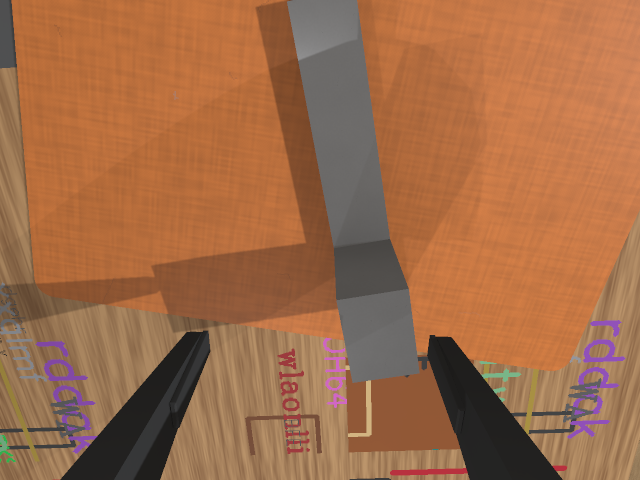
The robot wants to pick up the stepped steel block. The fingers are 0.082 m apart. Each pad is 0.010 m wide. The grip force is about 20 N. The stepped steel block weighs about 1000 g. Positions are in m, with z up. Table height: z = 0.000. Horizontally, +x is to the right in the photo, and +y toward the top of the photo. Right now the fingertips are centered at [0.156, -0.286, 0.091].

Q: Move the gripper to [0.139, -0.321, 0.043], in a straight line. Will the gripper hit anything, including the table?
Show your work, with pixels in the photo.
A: Path of the gripper's tip: [318, 342] to [286, 344]
Height above the table: 0.091 m to 0.043 m
After 0.031 m, a finger hits the stepped steel block at [396, 337].
Answer: Yes
